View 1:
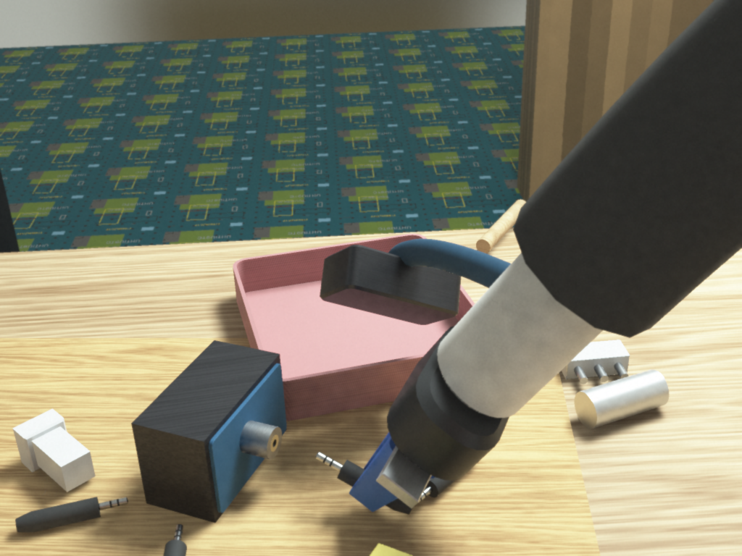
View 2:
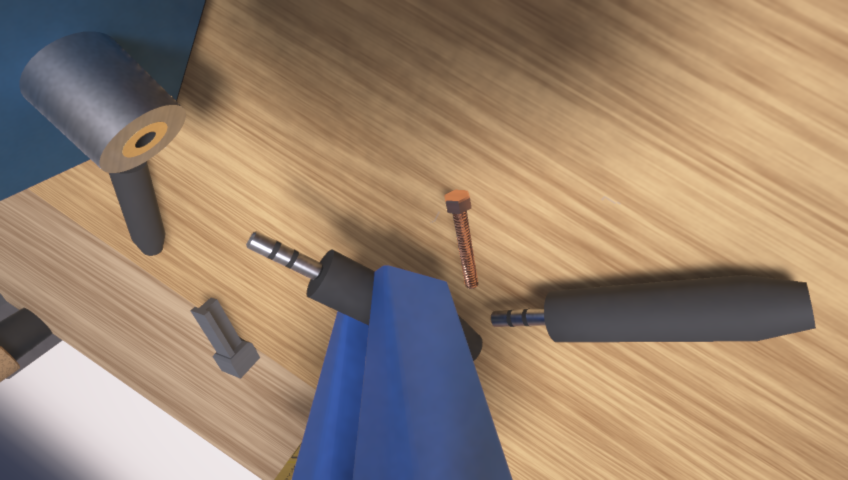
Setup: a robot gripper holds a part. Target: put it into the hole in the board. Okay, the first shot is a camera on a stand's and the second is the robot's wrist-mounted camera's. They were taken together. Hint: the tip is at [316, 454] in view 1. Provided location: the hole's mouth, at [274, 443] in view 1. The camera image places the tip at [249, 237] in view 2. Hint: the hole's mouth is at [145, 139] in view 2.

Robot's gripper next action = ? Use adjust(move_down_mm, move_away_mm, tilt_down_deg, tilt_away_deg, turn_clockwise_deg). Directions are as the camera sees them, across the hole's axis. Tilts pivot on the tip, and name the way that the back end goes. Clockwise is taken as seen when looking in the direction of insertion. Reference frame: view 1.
adjust(-0.5, 0.0, -15, -14, 0)
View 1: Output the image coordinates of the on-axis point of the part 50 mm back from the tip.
[408, 506]
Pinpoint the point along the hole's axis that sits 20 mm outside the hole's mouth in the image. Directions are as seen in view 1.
[311, 452]
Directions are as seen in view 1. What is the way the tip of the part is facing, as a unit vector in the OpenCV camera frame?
[-0.87, -0.46, 0.15]
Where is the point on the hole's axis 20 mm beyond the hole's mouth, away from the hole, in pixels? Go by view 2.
[235, 225]
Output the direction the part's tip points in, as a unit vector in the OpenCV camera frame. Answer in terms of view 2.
[-0.79, -0.47, -0.39]
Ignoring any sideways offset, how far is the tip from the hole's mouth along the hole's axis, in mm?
23 mm
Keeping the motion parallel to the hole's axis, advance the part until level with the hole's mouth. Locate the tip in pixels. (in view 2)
[147, 139]
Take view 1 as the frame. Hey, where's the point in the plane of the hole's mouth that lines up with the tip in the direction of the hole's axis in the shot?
[274, 444]
